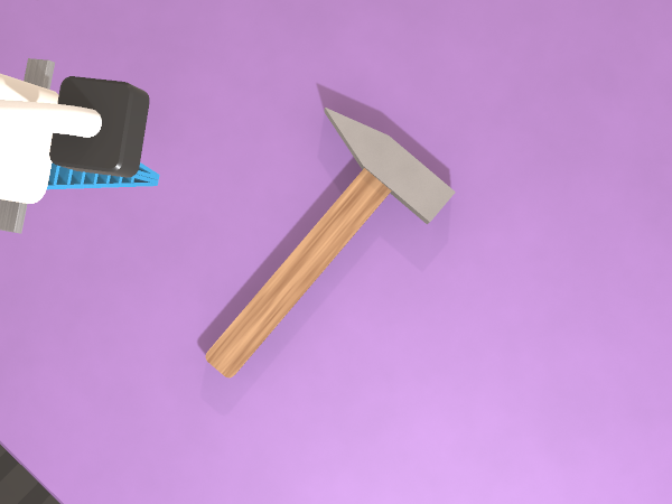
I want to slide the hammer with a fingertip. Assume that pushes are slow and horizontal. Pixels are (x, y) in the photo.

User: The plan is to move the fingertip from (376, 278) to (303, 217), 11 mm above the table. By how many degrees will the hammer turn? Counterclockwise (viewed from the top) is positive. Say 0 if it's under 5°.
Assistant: -36
